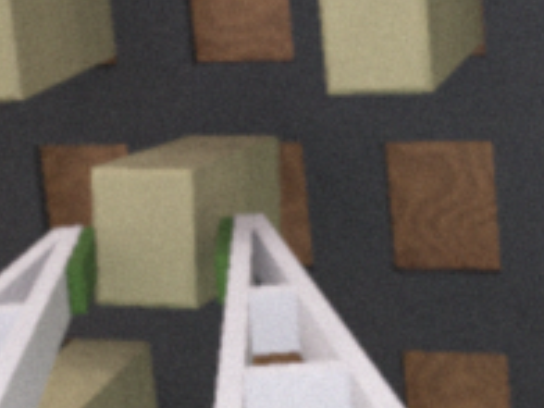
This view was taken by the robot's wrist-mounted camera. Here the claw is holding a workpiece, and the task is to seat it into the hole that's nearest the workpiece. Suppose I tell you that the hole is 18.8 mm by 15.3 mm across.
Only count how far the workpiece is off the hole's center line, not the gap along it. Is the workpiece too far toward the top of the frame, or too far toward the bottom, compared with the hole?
Too far toward the top
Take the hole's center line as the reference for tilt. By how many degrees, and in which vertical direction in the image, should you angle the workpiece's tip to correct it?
8° up
